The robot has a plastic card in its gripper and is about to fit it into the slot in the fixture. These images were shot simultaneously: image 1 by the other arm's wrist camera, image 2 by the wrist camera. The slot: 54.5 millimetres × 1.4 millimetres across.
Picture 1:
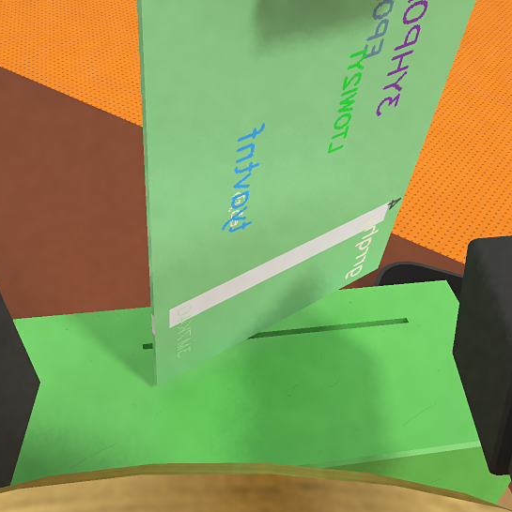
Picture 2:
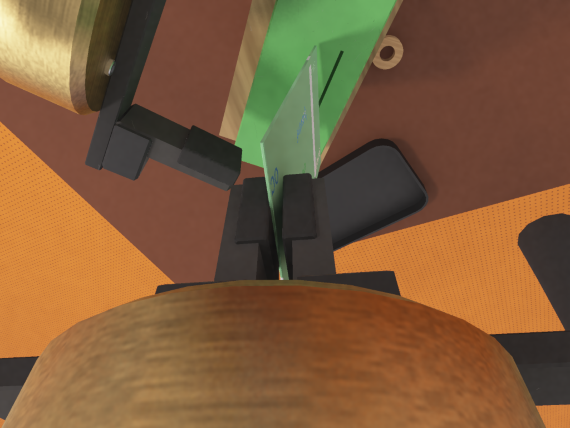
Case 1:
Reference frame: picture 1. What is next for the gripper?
Swing the plastic card's rear end 2° left and 8° away from the camera, pivoting on its leading end. Twist it 25° clockwise, as seen from its rear end. Shift the plastic card 1 mm right. Then slide it straight in.
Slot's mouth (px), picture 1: (279, 333)
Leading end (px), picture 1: (274, 322)
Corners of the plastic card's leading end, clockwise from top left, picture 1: (161, 380), (369, 268), (372, 271), (163, 384)
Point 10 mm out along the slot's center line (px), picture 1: (284, 296)
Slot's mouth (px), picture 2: (316, 109)
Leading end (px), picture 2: (318, 109)
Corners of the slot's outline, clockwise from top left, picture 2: (339, 52), (342, 53), (298, 155), (295, 154)
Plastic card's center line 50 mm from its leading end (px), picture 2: (298, 166)
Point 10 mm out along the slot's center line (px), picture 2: (316, 119)
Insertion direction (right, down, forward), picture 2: [0.07, -0.66, 0.74]
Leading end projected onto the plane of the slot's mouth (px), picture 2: (318, 106)
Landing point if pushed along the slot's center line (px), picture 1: (273, 333)
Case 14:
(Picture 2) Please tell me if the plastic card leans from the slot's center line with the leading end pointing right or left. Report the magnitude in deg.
Right, 8°
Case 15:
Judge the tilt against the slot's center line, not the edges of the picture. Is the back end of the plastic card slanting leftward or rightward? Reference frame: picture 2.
It slants leftward.
